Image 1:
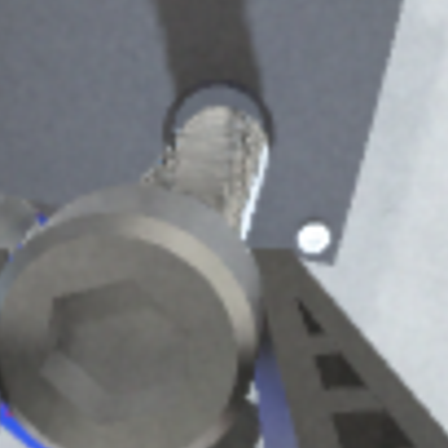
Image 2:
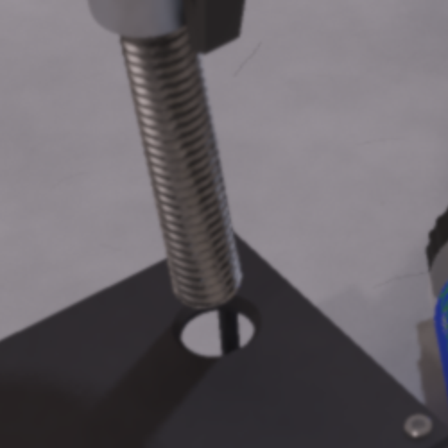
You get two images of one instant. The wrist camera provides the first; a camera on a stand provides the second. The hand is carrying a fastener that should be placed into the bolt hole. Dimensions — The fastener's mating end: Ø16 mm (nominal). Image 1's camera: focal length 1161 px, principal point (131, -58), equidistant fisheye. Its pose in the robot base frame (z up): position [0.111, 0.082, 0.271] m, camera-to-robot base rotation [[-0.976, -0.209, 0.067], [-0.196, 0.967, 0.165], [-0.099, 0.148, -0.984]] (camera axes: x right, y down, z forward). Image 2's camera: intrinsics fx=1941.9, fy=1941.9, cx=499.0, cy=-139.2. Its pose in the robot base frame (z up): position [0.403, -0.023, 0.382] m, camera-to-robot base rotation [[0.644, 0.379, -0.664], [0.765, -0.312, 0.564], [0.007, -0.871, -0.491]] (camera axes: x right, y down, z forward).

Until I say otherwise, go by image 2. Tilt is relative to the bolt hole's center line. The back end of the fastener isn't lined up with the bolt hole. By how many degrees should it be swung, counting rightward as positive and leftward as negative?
+3.9°
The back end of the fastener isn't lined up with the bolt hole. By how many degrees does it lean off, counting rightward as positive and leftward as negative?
-3.9°
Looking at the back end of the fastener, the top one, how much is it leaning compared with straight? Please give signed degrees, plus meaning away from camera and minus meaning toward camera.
-8.7°
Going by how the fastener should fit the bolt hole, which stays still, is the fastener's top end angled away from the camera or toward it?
The top end is angled 8.7 degrees toward the camera.
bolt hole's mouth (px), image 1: (218, 133)
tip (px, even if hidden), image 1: (222, 150)
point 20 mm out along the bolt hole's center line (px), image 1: (215, 170)
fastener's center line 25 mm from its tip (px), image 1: (207, 179)
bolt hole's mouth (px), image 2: (216, 324)
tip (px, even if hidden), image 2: (207, 283)
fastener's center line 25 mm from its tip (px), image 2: (193, 210)
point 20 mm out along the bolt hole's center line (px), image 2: (211, 258)
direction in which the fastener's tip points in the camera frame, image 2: [0.03, 0.78, 0.62]
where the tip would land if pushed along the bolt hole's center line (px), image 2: (211, 324)
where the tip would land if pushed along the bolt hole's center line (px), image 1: (224, 129)
